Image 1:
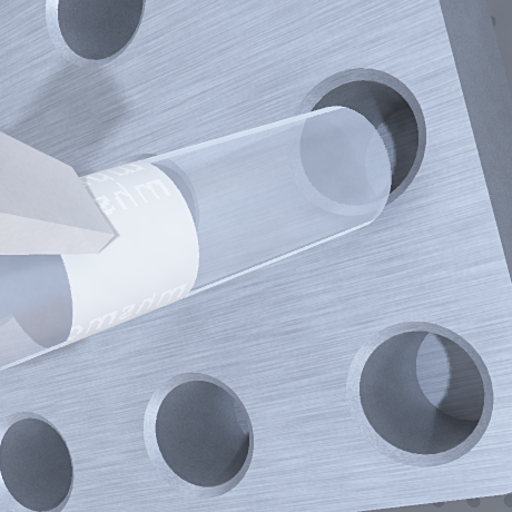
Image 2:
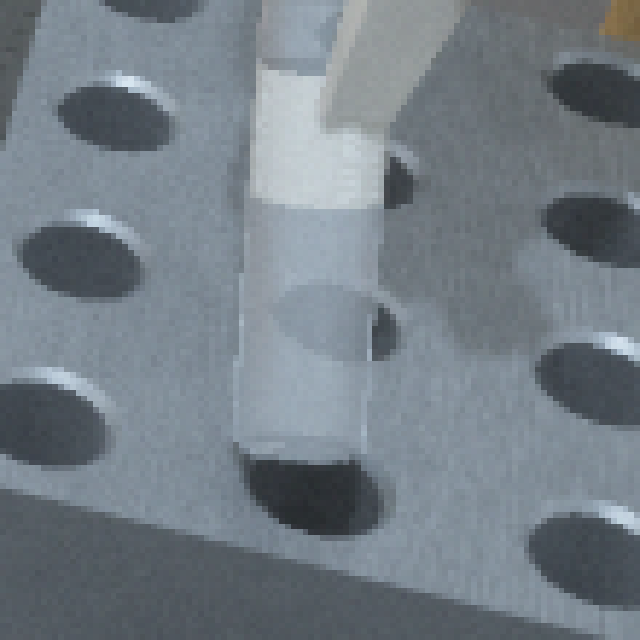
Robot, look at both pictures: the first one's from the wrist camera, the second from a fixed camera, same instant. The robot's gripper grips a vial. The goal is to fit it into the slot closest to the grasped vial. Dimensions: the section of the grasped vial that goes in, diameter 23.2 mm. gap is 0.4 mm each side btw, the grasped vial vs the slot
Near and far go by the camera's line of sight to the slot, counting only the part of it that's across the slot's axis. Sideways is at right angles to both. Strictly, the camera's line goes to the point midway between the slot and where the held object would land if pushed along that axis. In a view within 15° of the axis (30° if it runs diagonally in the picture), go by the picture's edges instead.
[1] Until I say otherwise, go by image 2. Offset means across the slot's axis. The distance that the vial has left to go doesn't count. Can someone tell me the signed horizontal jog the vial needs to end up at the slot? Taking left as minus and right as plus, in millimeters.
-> +5.2 mm
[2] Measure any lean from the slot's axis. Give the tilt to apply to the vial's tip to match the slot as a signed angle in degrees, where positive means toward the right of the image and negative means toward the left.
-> -12°
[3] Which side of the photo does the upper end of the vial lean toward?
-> The left.
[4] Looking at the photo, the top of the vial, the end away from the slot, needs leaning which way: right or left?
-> right
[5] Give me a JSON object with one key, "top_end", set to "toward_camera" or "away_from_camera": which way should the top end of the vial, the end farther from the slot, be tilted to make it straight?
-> {"top_end": "toward_camera"}
